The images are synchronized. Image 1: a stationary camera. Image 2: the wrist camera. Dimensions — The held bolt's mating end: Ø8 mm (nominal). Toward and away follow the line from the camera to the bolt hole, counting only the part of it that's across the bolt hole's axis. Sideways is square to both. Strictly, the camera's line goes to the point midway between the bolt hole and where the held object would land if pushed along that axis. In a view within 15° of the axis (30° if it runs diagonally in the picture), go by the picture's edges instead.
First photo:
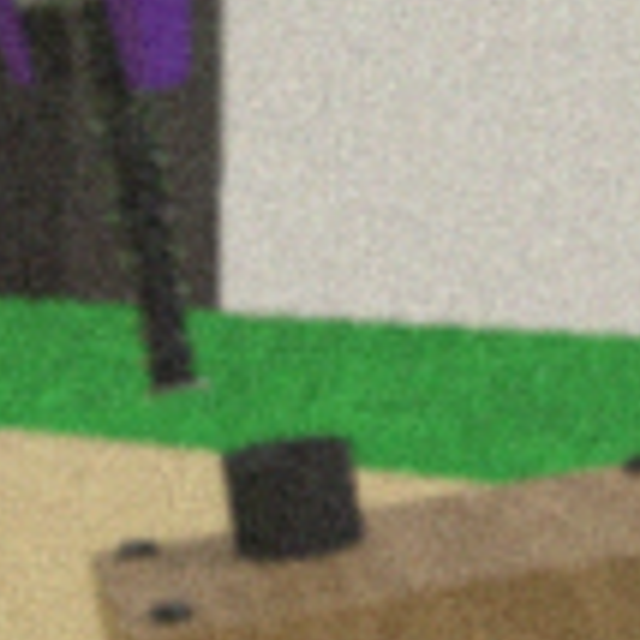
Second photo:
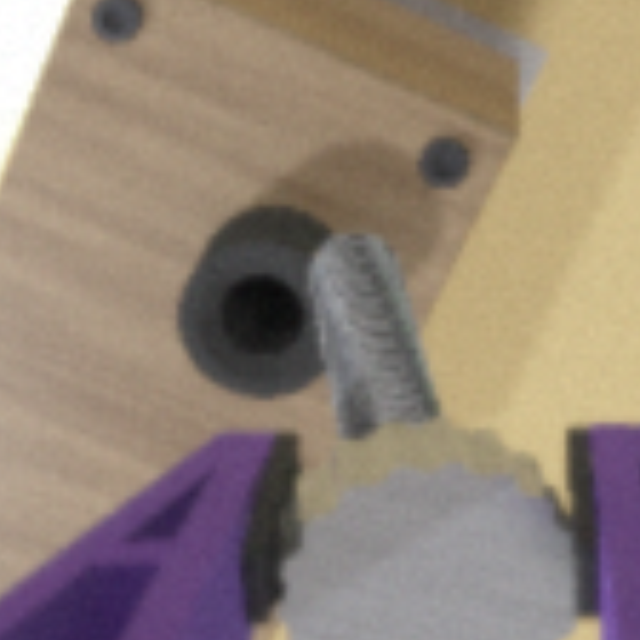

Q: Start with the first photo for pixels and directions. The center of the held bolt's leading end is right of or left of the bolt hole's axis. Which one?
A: Left
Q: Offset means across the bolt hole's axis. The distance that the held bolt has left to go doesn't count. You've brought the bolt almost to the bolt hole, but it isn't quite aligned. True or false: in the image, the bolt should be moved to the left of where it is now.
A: False
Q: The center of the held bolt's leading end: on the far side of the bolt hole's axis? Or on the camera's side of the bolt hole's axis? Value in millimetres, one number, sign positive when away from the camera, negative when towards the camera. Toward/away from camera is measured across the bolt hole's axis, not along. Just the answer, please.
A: 5
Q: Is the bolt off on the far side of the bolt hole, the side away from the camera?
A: Yes
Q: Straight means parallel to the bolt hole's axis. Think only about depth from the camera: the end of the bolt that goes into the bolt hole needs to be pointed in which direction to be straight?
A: Away from the camera
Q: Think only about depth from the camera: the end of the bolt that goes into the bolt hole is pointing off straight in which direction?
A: Toward the camera
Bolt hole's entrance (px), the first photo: [285, 450]
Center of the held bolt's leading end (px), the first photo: [176, 392]
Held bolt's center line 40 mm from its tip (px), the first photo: [111, 52]
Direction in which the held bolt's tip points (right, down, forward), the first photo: [0.17, 0.97, 0.15]
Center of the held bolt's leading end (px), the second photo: [354, 271]
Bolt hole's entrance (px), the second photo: [259, 321]
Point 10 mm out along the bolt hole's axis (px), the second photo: [244, 361]
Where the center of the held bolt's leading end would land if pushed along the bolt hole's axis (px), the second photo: [362, 244]
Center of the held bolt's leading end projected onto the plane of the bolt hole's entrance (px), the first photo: [186, 456]
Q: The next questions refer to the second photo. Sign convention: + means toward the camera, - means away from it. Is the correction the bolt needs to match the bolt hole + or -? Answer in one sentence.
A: The correction is -.
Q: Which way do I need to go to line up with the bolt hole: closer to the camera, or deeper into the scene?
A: Deeper into the scene.
